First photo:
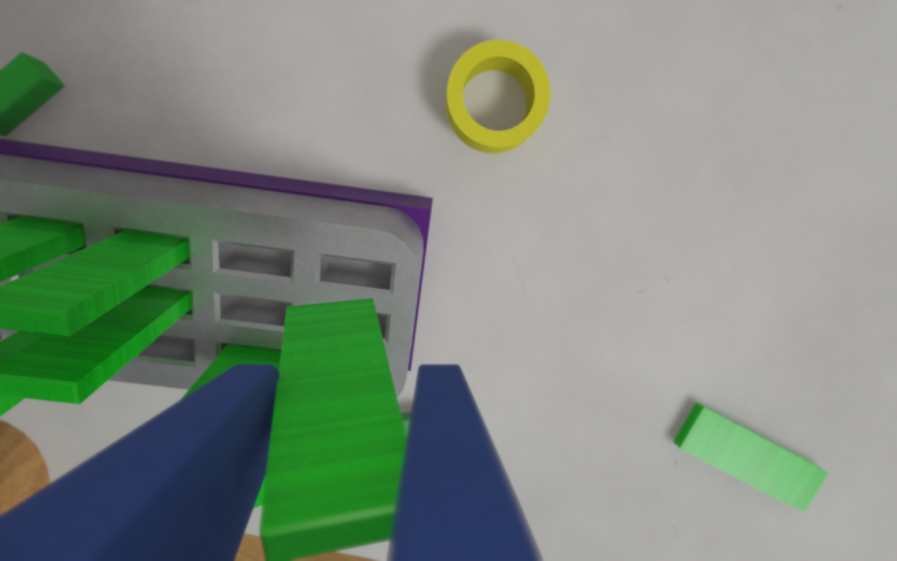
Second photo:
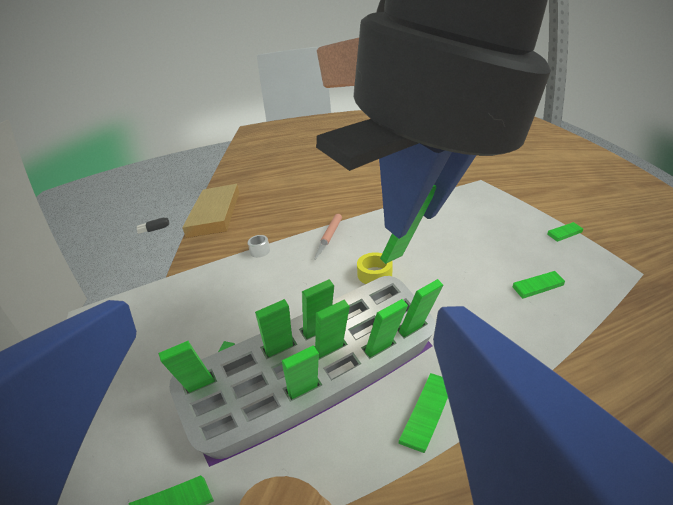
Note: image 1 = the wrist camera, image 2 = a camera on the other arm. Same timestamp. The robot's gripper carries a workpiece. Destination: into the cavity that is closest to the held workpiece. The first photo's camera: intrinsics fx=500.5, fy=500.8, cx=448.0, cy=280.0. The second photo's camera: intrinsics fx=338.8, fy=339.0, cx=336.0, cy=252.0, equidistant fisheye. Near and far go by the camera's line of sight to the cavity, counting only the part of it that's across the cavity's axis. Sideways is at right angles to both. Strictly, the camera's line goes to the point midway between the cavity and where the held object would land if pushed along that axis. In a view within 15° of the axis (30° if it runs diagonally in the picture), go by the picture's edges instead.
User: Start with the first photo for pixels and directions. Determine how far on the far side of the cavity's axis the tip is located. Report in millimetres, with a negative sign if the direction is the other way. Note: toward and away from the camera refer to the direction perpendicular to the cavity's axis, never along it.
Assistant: -4.2
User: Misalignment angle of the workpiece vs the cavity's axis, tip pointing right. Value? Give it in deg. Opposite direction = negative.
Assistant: -13
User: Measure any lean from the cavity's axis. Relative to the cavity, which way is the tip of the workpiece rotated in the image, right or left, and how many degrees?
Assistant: Left, 13 degrees
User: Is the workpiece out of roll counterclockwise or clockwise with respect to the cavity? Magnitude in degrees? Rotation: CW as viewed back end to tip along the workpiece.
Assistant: Counterclockwise, 8°
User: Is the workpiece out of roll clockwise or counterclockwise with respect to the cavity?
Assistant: Counterclockwise
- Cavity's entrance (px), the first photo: (355, 274)
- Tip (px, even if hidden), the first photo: (331, 312)
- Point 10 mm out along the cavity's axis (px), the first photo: (347, 288)
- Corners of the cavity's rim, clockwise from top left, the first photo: (319, 257), (391, 266), (389, 291), (318, 282)
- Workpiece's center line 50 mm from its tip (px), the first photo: (343, 509)
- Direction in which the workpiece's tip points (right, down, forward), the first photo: [-0.23, -0.39, 0.89]
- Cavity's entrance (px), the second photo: (385, 293)
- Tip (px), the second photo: (391, 257)
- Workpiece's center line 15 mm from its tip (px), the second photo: (400, 239)
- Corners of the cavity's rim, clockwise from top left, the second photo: (370, 295), (392, 284), (398, 291), (377, 303)
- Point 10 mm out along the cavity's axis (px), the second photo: (387, 284)
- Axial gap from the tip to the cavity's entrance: 32.7 mm
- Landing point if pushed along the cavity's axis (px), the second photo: (382, 288)
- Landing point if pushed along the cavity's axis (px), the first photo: (358, 260)
